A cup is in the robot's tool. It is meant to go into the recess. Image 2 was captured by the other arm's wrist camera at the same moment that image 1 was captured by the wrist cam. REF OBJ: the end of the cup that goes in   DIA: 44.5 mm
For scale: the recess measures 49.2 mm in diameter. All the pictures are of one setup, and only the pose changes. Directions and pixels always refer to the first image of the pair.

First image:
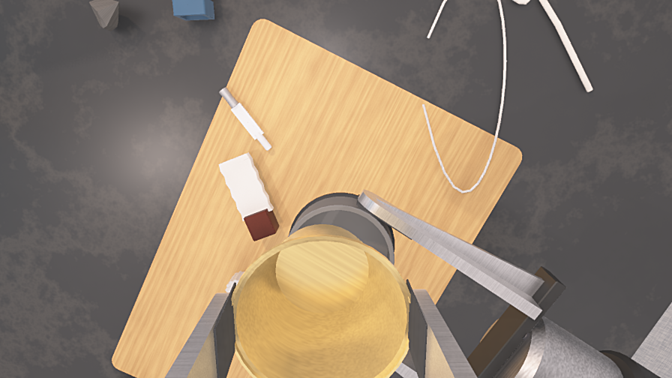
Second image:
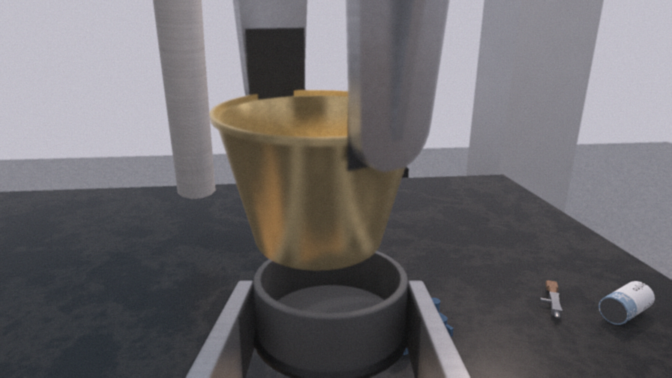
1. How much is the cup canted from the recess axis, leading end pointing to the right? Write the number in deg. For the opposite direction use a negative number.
-6
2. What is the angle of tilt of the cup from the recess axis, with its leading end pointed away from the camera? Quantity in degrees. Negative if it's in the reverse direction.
-1
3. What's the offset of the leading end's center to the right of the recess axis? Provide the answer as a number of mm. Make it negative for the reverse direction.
-6
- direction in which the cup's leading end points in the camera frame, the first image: [-0.03, -0.24, 0.97]

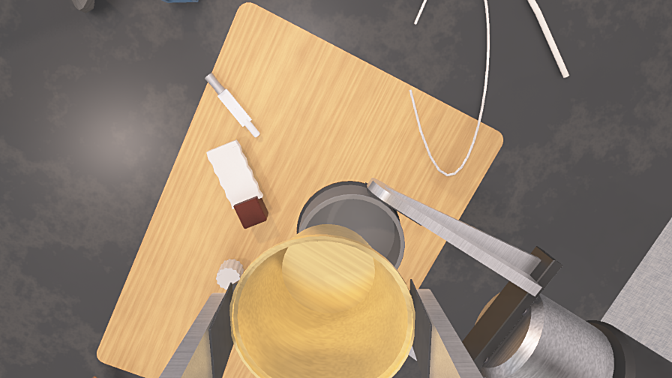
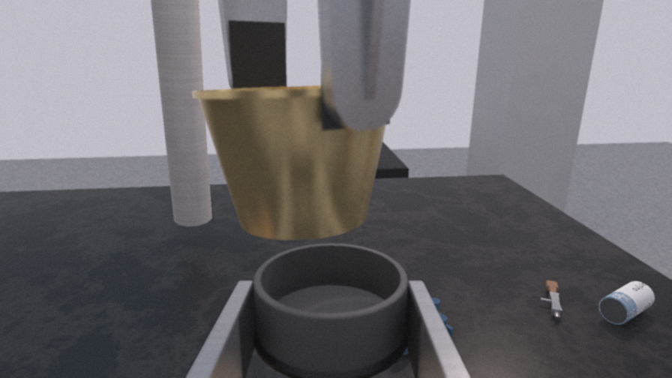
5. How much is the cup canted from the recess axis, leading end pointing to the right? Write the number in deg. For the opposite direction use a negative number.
3
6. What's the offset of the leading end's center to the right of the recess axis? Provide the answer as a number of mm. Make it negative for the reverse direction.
-12
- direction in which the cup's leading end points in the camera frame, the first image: [0.03, -0.24, 0.97]

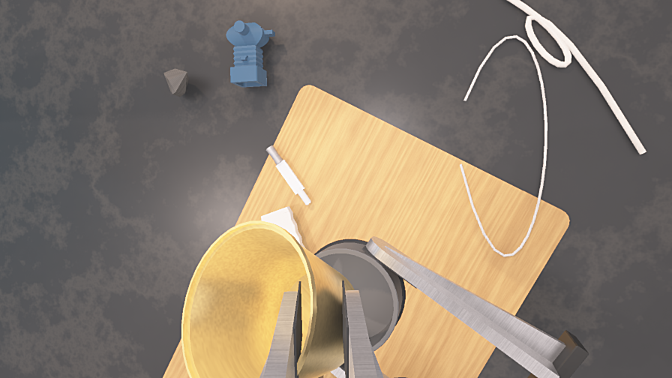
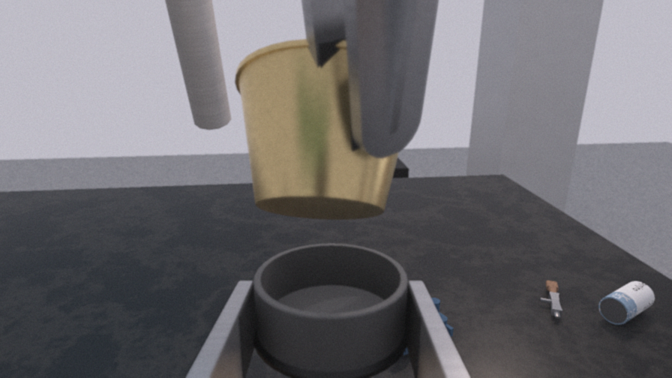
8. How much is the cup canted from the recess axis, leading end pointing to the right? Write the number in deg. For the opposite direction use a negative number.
23
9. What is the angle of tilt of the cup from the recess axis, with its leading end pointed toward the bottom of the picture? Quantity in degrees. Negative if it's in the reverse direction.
18
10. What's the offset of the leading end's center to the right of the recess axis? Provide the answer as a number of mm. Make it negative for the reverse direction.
-6
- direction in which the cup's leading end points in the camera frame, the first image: [0.58, 0.29, 0.76]
